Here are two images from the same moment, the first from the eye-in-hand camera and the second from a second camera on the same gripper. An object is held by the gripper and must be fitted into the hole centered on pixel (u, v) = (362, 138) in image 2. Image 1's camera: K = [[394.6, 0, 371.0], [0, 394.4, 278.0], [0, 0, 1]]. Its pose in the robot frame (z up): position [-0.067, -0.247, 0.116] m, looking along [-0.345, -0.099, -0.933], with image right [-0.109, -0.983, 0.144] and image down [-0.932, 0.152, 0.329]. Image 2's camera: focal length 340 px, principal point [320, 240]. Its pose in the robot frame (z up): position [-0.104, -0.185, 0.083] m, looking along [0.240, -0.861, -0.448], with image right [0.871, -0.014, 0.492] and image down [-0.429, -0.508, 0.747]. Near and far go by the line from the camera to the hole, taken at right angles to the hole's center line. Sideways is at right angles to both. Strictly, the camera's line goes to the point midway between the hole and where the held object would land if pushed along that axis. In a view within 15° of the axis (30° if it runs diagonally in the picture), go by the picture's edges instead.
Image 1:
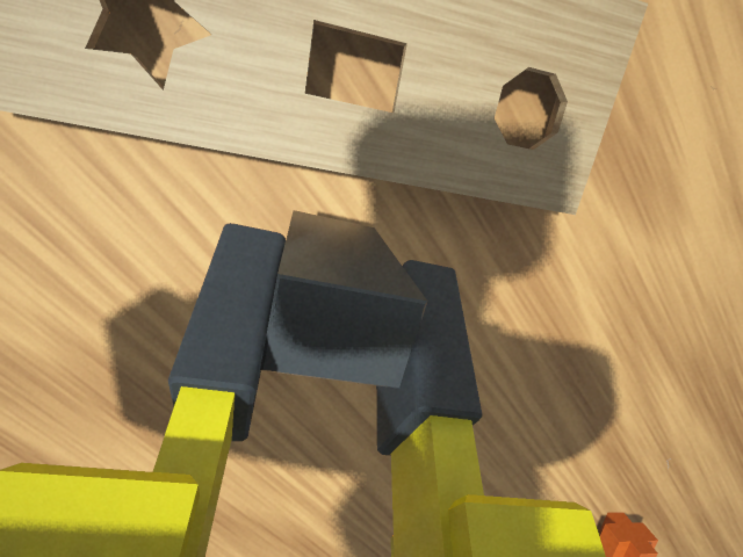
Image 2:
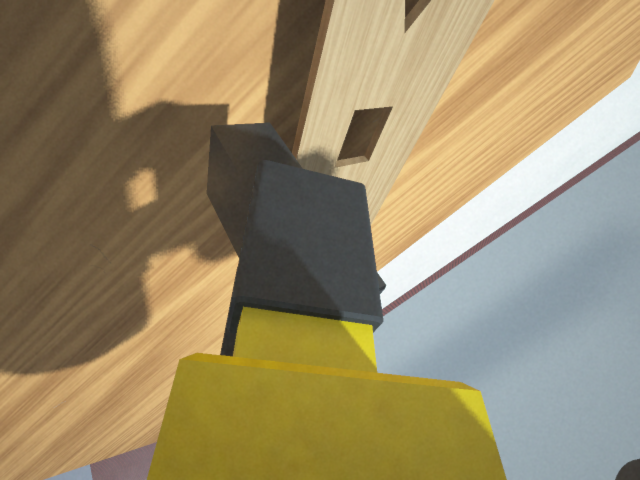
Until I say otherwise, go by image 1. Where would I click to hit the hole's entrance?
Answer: [355, 68]
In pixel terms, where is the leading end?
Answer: [328, 246]
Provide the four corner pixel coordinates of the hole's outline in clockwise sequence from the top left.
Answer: [313, 19], [407, 43], [394, 113], [304, 93]
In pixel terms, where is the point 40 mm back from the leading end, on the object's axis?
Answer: [339, 309]
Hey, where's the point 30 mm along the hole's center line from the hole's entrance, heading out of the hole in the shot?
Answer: [377, 35]
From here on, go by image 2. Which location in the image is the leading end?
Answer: [236, 158]
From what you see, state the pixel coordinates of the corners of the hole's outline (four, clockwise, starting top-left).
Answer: [354, 110], [393, 106], [368, 161], [334, 167]
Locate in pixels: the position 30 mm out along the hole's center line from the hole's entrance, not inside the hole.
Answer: [423, 206]
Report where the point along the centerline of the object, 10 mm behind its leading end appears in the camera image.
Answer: [252, 185]
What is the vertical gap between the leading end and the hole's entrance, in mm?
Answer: 0 mm
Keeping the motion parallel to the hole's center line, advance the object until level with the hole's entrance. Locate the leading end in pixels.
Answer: [235, 158]
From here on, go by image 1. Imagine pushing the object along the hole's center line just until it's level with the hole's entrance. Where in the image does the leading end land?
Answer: [328, 246]
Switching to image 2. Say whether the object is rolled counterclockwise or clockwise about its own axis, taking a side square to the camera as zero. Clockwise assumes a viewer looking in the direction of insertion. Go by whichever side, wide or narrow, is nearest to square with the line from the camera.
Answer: clockwise
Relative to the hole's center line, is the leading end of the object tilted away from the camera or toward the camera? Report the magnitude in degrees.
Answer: 0°
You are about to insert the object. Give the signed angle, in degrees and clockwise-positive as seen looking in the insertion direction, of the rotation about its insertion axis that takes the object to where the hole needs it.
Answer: -3°
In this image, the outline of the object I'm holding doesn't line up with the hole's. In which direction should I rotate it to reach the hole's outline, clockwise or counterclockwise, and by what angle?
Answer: Counterclockwise, 3°.
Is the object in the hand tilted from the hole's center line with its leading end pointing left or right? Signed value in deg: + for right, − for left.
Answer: 0
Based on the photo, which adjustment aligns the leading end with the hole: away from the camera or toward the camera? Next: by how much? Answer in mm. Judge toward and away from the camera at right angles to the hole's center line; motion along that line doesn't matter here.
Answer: away, 27 mm
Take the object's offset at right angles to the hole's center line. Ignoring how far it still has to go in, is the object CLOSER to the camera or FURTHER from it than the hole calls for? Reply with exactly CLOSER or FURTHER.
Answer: CLOSER
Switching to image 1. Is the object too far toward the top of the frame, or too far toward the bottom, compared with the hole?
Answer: Too far toward the bottom
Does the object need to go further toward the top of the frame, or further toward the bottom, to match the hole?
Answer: Further toward the top
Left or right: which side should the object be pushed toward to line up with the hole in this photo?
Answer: right
